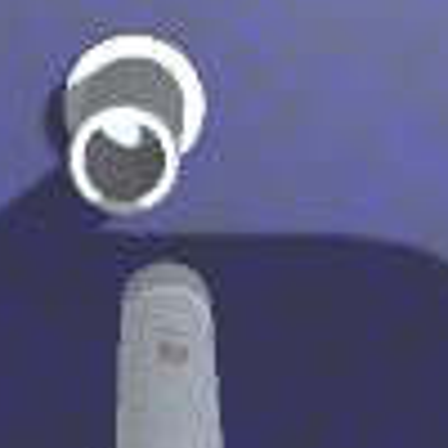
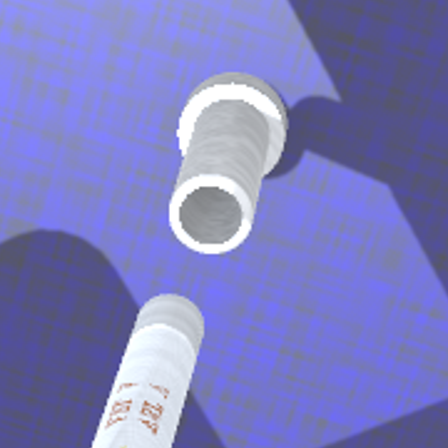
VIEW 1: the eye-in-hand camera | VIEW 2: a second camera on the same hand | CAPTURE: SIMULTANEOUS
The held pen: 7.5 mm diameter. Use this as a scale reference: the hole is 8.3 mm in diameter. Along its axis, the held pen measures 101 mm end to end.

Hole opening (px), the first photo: (124, 160)
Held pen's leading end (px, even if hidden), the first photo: (165, 302)
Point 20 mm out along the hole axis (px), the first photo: (116, 205)
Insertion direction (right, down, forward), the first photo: [0.00, -0.33, 0.94]
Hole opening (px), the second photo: (210, 216)
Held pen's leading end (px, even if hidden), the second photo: (171, 321)
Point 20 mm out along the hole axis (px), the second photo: (193, 281)
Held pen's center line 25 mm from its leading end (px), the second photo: (139, 424)
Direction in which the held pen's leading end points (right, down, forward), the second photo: [0.15, -0.52, 0.84]
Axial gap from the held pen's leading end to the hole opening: 43.6 mm
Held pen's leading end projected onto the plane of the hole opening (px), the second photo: (212, 172)
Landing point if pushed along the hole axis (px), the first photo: (176, 191)
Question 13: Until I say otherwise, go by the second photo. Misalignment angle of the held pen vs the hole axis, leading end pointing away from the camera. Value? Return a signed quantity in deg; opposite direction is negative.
1
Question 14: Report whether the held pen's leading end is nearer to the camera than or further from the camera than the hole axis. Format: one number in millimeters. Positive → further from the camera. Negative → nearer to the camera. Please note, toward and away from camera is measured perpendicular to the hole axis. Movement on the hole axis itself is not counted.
-5.8
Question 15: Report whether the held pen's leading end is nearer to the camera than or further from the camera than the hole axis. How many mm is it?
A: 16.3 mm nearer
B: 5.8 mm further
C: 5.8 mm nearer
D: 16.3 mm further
C
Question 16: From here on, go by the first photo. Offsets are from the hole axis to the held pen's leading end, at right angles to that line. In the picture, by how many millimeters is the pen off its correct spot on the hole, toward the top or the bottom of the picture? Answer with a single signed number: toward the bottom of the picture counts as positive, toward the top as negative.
+3.1 mm
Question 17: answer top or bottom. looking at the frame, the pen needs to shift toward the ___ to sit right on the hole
top
